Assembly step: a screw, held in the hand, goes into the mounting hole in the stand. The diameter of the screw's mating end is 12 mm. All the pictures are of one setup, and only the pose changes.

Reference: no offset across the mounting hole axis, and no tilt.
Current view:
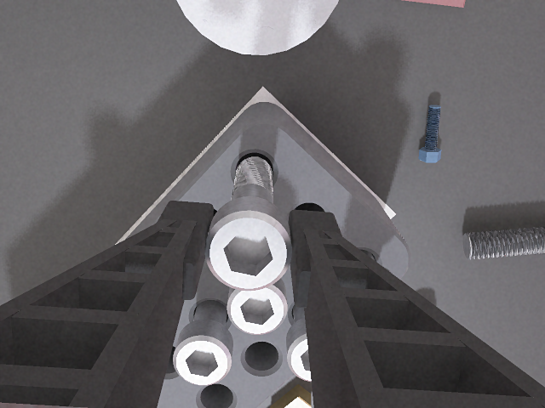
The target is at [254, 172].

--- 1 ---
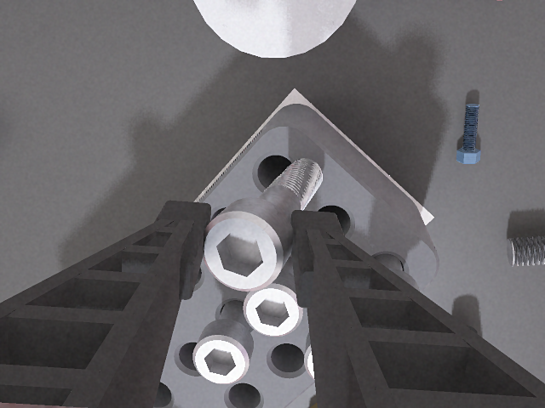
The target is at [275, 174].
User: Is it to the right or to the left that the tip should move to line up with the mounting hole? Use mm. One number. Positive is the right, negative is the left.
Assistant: -9.3
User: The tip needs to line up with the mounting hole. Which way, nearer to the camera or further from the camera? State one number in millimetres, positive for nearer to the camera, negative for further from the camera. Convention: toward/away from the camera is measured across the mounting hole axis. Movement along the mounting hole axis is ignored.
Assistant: -3.8
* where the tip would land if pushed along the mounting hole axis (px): [305, 173]

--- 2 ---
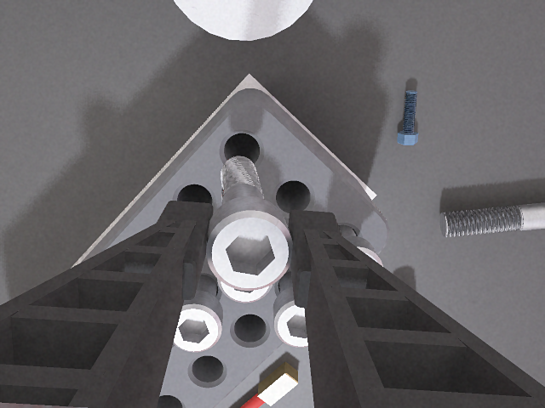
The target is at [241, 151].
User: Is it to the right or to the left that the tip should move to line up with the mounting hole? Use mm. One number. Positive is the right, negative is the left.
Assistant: 0.8
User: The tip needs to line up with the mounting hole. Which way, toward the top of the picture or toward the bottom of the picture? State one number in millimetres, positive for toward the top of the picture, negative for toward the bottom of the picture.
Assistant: 3.9
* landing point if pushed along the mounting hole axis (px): [239, 162]
